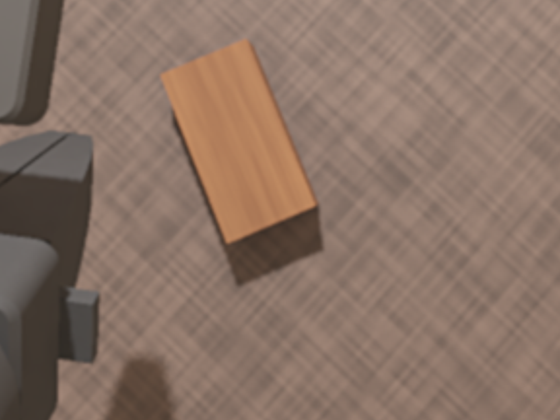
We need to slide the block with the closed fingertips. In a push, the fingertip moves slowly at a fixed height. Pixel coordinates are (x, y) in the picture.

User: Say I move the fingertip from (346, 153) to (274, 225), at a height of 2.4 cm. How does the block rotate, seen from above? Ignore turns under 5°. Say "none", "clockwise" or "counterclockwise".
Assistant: clockwise
